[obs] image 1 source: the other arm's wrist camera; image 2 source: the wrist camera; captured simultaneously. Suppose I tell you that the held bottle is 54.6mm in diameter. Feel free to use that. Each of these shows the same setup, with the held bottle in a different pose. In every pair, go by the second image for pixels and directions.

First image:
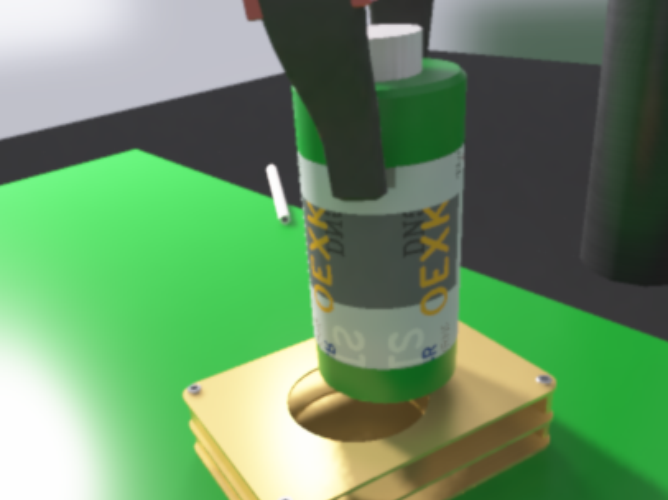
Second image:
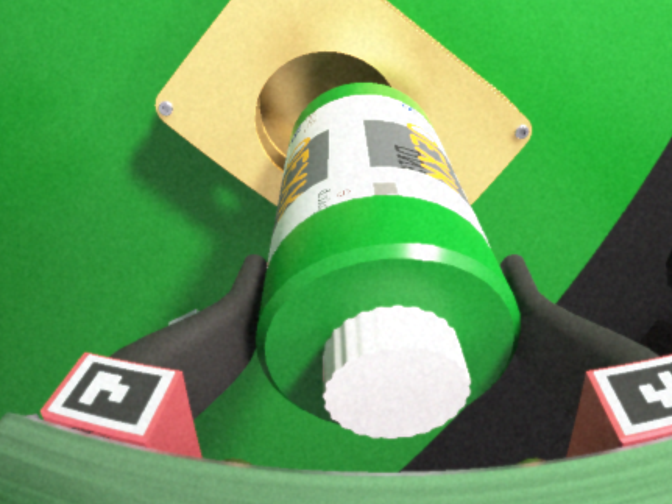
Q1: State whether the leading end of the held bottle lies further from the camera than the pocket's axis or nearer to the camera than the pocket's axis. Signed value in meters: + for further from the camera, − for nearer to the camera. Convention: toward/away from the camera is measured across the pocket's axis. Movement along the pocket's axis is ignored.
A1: 0.0091
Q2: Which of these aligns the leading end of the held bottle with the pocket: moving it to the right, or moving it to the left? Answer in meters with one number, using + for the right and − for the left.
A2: -0.0125
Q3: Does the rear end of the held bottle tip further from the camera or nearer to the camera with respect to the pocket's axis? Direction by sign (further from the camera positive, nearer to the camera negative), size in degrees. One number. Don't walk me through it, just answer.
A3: 0
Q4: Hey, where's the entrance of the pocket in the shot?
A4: (327, 122)

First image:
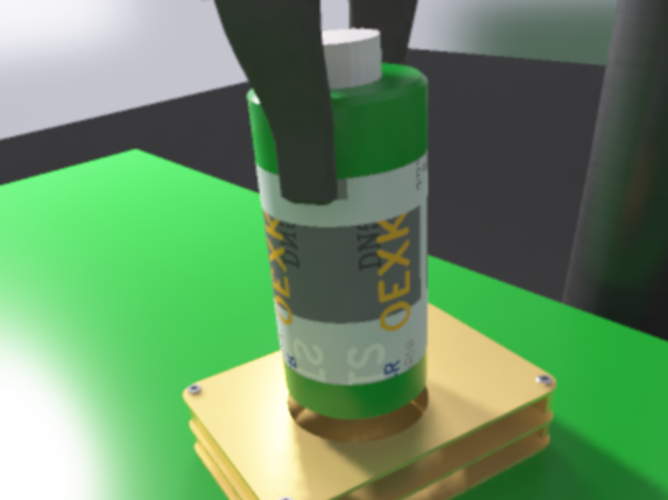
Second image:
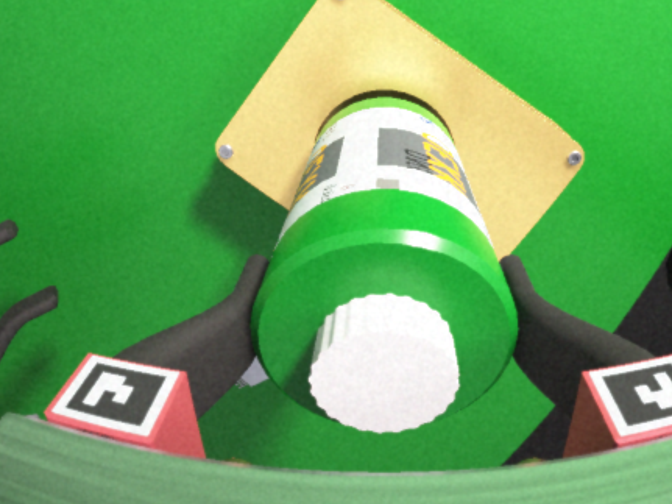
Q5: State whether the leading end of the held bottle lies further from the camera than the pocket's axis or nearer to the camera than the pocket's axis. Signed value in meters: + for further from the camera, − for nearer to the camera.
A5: 0.0000
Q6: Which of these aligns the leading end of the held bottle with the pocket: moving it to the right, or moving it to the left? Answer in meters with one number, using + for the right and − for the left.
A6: 0.0000
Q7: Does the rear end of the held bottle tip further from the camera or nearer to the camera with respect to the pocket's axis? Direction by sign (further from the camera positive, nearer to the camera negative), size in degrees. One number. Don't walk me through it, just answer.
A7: 0
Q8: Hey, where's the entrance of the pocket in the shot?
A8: (384, 158)
